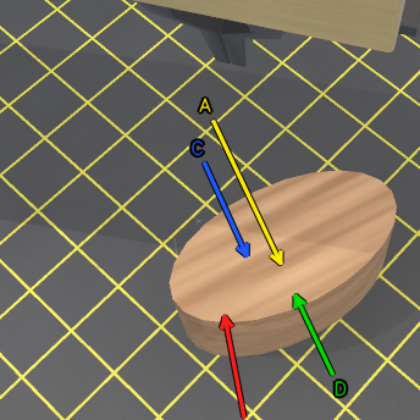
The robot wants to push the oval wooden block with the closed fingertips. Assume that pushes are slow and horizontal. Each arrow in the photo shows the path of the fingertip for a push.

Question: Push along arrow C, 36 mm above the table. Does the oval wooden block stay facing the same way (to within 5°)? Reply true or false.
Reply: false
